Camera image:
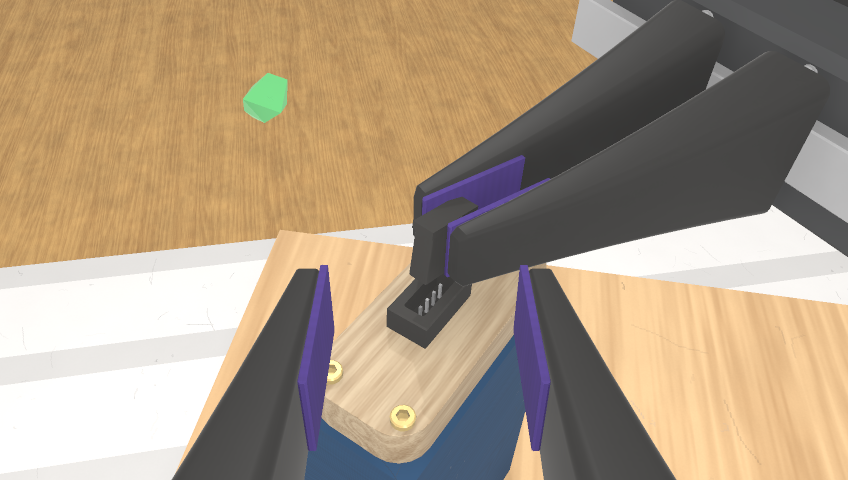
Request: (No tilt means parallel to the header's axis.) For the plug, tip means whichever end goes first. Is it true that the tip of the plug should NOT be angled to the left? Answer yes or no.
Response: yes

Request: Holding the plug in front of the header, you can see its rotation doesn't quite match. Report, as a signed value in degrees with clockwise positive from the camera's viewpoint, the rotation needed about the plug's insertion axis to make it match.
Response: -8 degrees

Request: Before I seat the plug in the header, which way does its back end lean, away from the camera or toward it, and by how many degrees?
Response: Away from the camera, by 8 degrees.

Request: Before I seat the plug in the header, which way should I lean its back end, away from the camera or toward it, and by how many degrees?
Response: Toward the camera, by 8 degrees.

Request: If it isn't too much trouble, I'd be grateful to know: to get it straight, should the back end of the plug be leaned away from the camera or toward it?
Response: Toward

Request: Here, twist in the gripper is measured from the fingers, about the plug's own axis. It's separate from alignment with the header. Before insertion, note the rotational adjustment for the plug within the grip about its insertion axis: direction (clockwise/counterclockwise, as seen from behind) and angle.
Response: Clockwise, 14°

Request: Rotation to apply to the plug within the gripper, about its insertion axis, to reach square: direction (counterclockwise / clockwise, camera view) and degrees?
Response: clockwise, 14°

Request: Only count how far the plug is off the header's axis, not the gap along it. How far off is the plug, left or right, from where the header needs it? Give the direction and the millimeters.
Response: 1 mm right

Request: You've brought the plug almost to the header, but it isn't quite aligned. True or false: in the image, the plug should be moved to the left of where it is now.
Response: True

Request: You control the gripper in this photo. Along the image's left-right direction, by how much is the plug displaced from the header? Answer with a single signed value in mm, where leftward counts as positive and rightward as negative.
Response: -1 mm

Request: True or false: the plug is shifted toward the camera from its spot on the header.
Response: False

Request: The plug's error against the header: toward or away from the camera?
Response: Away

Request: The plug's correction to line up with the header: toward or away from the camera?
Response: Toward
